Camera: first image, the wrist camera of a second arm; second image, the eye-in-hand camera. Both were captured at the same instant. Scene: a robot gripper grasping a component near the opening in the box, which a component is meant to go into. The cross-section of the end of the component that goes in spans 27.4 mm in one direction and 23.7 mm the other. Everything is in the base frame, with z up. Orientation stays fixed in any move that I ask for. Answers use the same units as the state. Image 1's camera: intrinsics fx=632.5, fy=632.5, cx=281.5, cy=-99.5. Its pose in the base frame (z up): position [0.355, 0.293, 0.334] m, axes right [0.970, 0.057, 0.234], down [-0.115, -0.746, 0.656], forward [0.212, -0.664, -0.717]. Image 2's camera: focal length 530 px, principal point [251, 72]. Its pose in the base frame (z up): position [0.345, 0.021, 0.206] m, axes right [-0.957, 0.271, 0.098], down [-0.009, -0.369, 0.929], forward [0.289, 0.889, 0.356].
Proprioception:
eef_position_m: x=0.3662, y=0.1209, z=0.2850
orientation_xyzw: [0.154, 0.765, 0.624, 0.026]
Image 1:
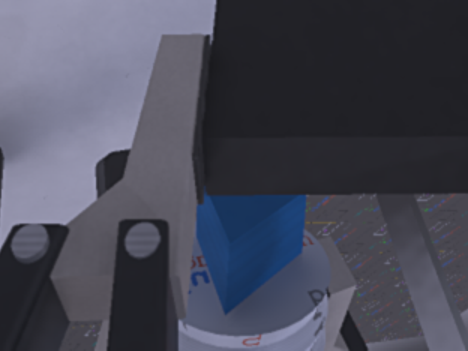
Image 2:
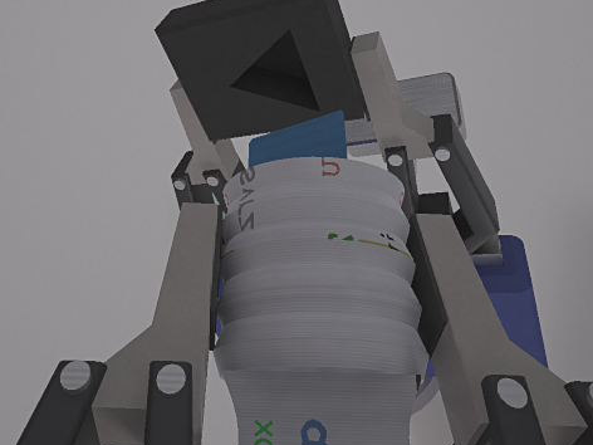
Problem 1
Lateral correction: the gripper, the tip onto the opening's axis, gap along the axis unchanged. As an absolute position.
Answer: x=0.3819, y=0.1214, z=0.2878
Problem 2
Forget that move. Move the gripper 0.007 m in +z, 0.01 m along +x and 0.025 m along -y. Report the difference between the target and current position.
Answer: x=0.0100, y=-0.0250, z=0.0070
